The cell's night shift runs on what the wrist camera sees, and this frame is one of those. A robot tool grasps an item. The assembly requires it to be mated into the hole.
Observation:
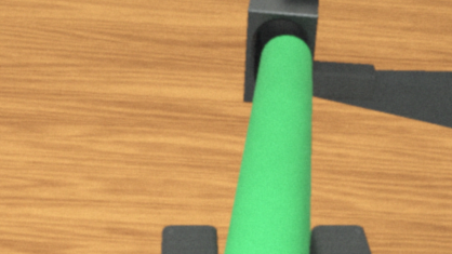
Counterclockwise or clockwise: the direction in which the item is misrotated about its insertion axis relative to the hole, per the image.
counterclockwise

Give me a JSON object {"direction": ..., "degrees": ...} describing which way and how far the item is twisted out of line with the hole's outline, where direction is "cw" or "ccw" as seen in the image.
{"direction": "ccw", "degrees": 6}

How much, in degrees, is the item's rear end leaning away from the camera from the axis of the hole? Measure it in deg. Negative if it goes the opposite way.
-6

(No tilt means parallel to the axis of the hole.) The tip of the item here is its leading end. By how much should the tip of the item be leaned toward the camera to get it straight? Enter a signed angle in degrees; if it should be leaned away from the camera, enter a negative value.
6°
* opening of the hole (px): (279, 60)
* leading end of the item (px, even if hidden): (287, 74)
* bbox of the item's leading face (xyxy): [266, 38, 308, 109]
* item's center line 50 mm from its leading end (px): (280, 149)
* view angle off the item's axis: 20°
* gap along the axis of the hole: 8.4 mm
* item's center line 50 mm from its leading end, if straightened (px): (278, 170)
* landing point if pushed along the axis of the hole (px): (288, 61)
